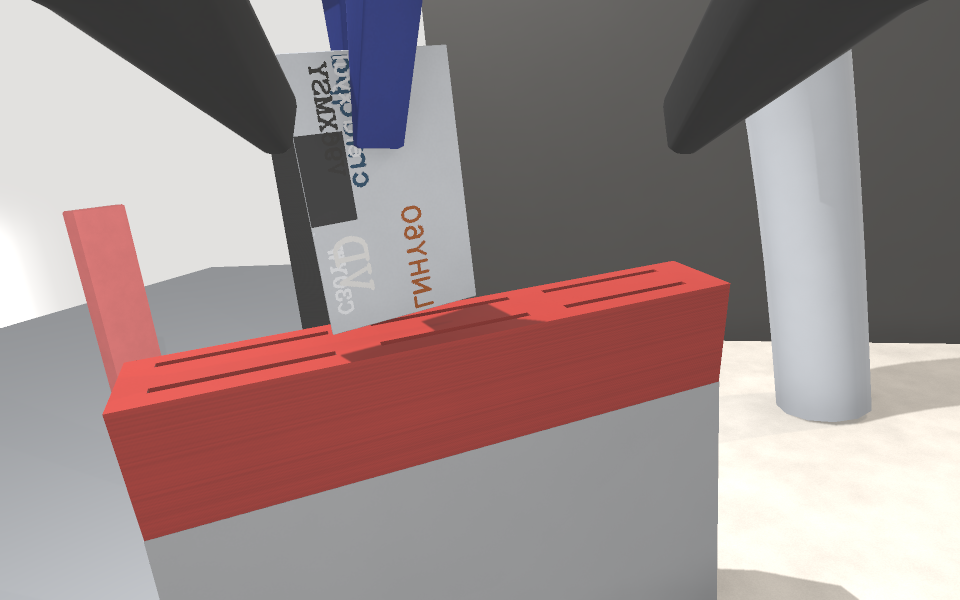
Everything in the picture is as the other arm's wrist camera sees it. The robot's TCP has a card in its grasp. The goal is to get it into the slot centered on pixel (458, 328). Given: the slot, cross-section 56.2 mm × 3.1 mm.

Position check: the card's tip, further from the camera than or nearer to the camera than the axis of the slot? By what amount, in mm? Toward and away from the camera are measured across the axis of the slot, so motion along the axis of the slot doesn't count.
Nearer, 0.7 mm

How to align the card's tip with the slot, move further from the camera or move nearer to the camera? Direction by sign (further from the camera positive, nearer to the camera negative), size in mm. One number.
+0.7

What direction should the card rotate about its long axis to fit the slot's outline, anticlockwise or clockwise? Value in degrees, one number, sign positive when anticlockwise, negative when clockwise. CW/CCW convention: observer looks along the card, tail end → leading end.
-8

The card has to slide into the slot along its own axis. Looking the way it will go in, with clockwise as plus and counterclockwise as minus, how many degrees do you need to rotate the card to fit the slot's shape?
+8°

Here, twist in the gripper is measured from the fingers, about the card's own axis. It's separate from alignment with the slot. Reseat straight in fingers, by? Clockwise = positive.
-3°

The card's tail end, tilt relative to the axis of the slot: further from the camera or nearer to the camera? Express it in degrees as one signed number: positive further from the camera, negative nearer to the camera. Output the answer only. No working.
+4

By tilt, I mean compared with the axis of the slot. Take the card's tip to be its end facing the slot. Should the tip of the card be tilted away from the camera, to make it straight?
Yes

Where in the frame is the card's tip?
(408, 314)

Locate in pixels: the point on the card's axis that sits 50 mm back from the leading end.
(385, 169)

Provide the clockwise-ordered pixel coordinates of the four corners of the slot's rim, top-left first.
(380, 342), (527, 312), (530, 315), (382, 345)

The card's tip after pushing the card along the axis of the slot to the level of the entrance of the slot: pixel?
(410, 333)

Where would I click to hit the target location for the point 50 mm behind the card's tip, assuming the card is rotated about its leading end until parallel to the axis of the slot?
(394, 169)
